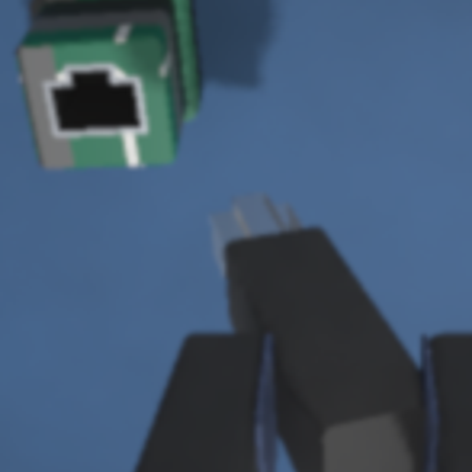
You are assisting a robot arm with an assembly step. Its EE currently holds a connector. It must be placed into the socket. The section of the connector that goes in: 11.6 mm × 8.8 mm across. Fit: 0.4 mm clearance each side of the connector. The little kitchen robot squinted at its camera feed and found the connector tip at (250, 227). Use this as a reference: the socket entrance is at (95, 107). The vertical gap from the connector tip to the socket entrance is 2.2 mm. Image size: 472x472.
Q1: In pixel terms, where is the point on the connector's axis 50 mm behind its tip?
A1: (362, 433)
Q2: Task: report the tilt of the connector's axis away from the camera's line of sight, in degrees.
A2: 29 degrees
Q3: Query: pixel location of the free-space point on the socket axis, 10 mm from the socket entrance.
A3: (81, 144)
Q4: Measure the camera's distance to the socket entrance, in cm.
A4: 13.7 cm
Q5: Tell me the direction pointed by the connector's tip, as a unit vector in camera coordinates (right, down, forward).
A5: [-0.32, -0.36, 0.88]
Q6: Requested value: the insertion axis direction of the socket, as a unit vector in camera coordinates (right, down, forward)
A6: [-0.04, -0.52, 0.85]
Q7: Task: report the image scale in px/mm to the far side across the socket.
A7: 6.1
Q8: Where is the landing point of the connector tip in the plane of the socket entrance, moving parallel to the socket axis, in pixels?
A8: (250, 218)
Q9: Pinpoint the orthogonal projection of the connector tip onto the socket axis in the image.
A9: (92, 114)
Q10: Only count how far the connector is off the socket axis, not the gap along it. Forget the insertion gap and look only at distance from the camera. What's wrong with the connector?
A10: Too far from the camera.
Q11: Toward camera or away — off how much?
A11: 13.1 mm away from the camera.
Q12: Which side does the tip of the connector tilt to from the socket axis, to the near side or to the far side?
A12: far side
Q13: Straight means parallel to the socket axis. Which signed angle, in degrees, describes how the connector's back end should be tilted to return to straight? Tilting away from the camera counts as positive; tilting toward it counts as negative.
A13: +13°
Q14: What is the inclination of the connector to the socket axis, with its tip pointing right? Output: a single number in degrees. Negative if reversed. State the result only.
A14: -13
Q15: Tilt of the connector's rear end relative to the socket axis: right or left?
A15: right
